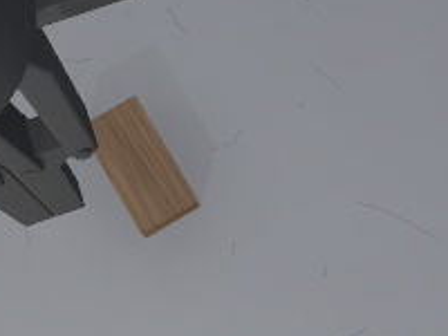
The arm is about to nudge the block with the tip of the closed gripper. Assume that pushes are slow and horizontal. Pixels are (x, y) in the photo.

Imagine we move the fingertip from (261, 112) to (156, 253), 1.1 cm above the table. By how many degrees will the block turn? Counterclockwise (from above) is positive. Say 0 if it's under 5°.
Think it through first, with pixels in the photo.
In the photo, it goes mostly down.
The center of mass is at (140, 167).
The push's line passes right of the center of mass.
Pushing down, right of the center of mass, turns it clockwise.
Answer: -47
